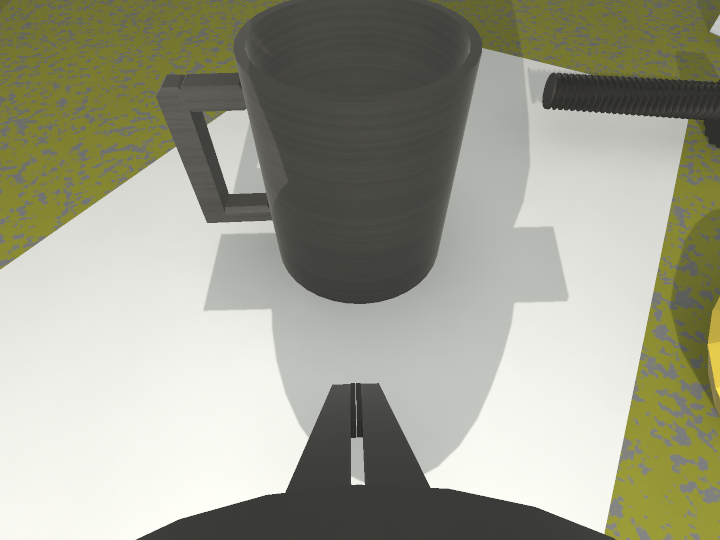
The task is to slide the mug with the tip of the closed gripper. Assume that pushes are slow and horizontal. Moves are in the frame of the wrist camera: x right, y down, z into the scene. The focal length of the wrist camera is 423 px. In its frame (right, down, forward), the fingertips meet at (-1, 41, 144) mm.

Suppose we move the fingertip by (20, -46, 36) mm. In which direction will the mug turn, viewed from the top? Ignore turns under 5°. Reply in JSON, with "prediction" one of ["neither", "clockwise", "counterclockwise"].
{"prediction": "counterclockwise"}

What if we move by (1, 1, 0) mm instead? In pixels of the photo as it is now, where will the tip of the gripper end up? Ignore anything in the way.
(357, 394)

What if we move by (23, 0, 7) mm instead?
(419, 384)
